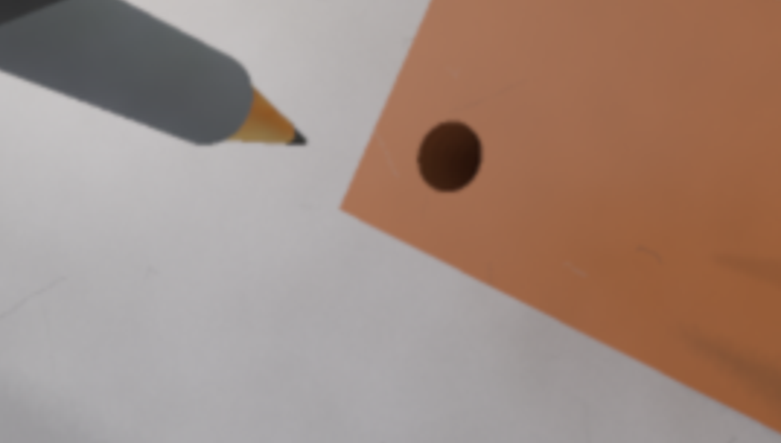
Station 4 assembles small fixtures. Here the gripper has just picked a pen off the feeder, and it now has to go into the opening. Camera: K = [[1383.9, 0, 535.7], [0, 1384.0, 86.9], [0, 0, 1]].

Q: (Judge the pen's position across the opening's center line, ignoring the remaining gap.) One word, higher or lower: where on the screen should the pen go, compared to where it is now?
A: higher

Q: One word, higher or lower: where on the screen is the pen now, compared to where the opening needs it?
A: lower

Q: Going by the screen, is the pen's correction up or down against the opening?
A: The correction is up on the screen.

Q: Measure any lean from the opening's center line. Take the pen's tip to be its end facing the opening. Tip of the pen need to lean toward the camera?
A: Yes

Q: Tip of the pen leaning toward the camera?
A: No

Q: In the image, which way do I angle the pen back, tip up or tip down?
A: Tip up

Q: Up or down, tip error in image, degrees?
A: Down 4°

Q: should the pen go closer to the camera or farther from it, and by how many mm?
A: closer to the camera, 0.8 mm
